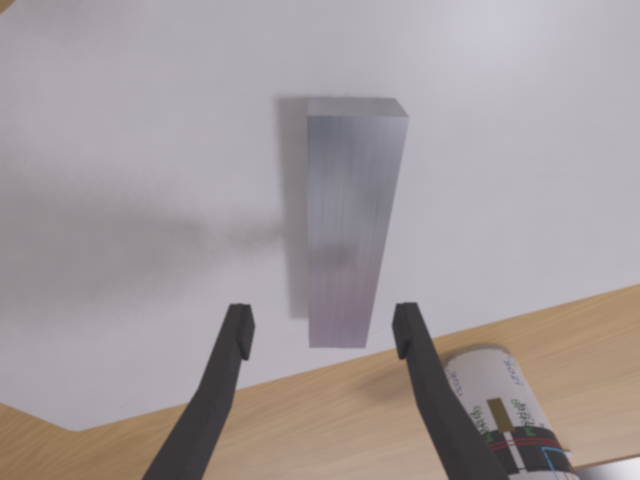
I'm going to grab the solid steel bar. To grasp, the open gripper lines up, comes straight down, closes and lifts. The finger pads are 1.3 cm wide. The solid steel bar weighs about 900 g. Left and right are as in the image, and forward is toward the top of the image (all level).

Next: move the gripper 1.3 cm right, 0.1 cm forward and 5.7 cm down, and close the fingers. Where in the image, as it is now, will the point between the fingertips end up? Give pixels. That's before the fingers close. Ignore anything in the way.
(348, 221)

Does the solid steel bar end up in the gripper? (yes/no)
yes
